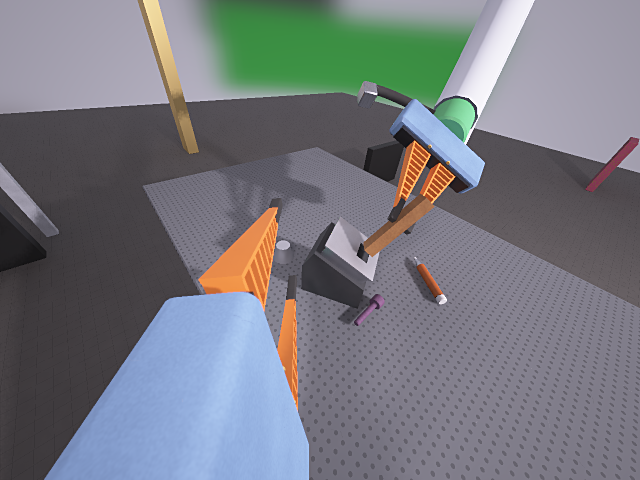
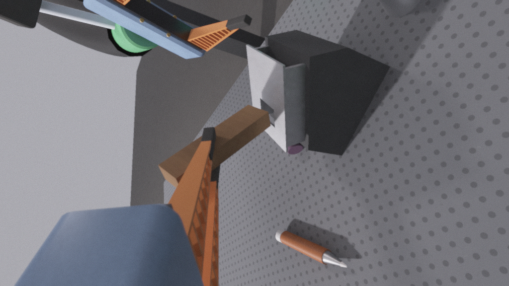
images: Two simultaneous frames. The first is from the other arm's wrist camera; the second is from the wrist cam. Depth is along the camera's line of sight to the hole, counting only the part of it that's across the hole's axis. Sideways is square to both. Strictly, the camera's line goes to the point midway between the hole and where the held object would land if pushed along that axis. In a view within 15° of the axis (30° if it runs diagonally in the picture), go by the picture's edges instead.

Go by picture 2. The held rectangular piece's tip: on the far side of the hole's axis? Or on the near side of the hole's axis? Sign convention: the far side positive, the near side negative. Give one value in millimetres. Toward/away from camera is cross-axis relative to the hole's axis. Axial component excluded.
-0.1
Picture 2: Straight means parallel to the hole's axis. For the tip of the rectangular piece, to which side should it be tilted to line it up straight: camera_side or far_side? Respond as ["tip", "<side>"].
["tip", "camera_side"]
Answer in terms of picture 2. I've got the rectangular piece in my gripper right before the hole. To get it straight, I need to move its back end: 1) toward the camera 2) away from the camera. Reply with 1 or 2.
2
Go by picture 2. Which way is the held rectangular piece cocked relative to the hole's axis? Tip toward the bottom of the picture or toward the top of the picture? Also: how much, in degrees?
Up, 16°
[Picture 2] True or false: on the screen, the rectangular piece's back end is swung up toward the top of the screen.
False
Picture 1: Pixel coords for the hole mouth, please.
[363, 252]
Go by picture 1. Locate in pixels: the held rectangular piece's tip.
[367, 249]
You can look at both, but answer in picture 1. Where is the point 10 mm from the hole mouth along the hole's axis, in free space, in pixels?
[368, 248]
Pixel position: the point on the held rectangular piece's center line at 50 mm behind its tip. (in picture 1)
[399, 223]
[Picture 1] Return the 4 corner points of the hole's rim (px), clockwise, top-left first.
[360, 242], [370, 250], [366, 263], [356, 255]
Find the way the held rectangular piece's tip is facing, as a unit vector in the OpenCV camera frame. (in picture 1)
[-0.68, 0.64, 0.35]
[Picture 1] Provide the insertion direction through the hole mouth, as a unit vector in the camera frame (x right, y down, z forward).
[-0.51, 0.53, 0.68]
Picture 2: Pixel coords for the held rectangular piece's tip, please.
[259, 115]
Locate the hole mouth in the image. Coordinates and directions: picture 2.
[267, 112]
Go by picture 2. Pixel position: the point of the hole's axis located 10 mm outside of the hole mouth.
[256, 115]
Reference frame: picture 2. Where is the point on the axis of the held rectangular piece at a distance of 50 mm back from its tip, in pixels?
[213, 147]
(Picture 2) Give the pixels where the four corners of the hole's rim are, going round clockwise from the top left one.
[259, 97], [273, 109], [275, 128], [261, 114]
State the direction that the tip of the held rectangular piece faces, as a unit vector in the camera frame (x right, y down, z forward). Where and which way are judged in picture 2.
[0.69, -0.53, 0.50]
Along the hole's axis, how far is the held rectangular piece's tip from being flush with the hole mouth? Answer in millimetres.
7.4 mm
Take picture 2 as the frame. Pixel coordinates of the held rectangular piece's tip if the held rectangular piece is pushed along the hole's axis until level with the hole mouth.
[267, 112]
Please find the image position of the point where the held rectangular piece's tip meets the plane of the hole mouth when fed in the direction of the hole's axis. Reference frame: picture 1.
[363, 252]
